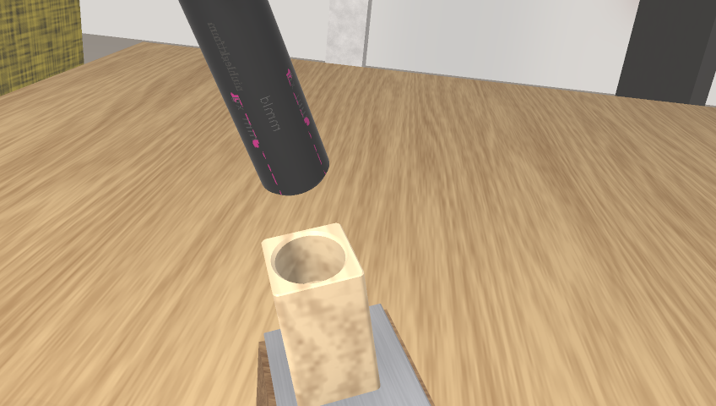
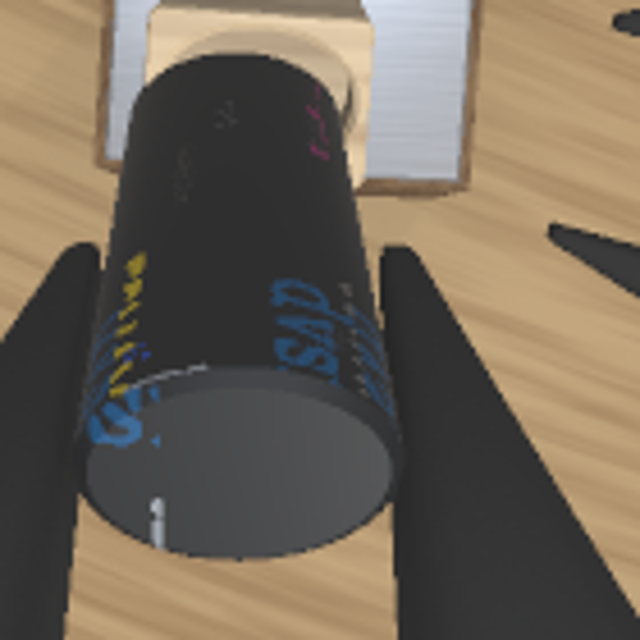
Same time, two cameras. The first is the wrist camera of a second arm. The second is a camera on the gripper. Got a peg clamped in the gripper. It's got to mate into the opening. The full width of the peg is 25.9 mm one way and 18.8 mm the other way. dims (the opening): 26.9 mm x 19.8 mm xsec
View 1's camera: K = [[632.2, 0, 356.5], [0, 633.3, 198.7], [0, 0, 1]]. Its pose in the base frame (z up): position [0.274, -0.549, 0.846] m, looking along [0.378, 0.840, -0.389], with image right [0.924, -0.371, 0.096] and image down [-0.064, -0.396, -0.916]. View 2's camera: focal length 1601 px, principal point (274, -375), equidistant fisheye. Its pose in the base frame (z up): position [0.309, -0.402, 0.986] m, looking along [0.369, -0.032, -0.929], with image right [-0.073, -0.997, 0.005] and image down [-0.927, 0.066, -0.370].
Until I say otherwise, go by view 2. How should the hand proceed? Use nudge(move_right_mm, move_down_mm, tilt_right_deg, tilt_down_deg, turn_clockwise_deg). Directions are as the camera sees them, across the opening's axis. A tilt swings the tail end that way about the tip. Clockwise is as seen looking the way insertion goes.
nudge(2.1, 0.9, -2, -11, 4)
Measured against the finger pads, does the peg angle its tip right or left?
Left
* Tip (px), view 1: (296, 173)
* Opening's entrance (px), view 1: (309, 255)
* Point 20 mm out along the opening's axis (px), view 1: (297, 191)
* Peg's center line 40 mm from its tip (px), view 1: (236, 31)
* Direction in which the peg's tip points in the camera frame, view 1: [0.30, 0.81, 0.50]
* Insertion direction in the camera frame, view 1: [0.13, 0.89, 0.44]
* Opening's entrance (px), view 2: (256, 99)
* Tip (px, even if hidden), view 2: (234, 119)
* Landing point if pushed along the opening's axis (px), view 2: (240, 92)
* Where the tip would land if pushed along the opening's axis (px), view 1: (310, 251)
